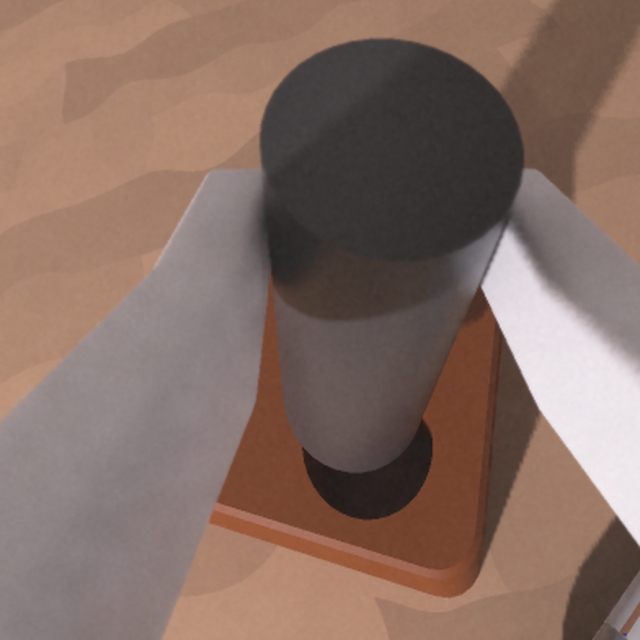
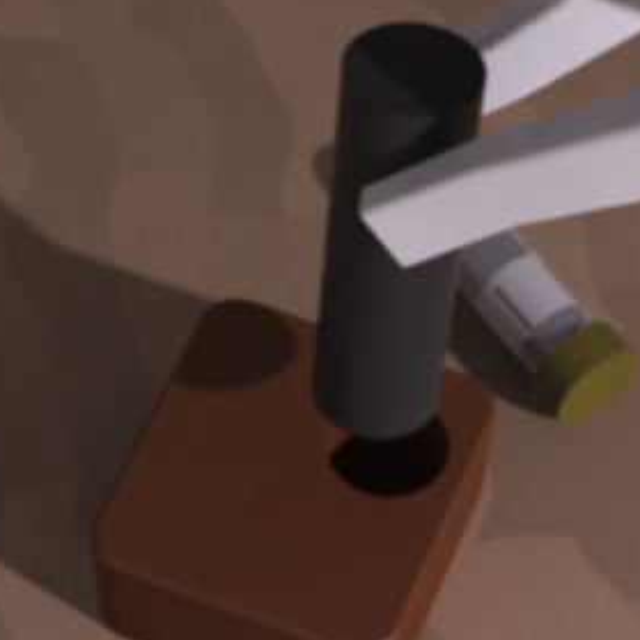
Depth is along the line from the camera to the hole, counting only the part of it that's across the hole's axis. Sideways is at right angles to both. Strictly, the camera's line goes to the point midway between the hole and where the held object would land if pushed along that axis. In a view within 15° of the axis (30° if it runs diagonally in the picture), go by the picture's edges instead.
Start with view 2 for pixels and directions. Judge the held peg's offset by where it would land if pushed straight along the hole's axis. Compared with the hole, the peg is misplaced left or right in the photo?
Left
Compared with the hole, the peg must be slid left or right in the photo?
Right
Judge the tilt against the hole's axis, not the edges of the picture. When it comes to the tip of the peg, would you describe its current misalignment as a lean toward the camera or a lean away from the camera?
Toward
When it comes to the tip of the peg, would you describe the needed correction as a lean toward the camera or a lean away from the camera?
Away
